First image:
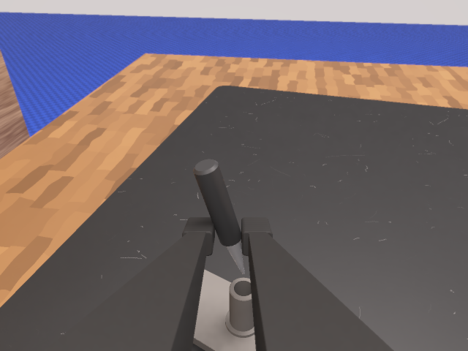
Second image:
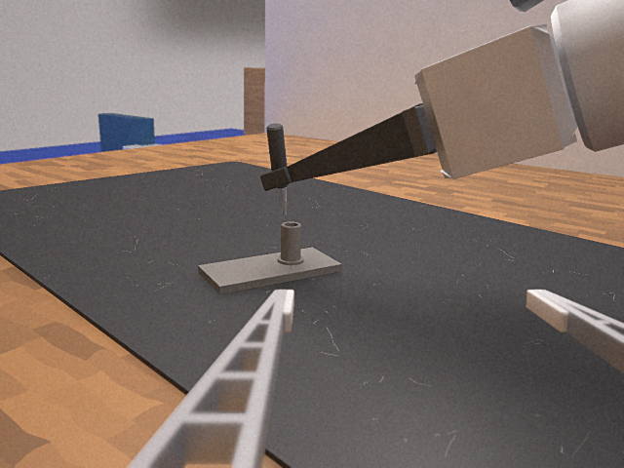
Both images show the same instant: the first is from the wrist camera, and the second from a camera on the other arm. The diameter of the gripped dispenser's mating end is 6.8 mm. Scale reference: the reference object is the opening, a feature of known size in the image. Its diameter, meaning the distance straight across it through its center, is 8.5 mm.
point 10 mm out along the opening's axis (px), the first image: (243, 272)

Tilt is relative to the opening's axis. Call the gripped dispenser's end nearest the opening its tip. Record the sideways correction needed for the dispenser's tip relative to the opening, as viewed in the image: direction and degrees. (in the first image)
Left, 14°
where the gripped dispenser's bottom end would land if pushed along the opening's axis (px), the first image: (243, 279)
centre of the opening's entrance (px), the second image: (291, 224)
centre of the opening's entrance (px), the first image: (243, 288)
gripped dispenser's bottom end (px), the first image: (243, 273)
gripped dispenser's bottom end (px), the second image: (284, 216)
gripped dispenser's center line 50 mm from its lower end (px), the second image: (276, 139)

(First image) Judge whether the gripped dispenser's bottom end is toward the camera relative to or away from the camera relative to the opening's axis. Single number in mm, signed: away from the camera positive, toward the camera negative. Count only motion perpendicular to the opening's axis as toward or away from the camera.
+5

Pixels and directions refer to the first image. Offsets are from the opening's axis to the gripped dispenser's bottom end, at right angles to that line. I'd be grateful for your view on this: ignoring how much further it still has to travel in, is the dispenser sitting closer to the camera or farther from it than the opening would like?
farther
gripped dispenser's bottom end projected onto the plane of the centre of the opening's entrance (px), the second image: (284, 223)

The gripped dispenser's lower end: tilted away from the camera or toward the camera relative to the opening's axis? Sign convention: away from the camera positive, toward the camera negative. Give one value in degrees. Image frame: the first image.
+1
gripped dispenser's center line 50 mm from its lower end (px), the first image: (211, 183)
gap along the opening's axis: 4 mm
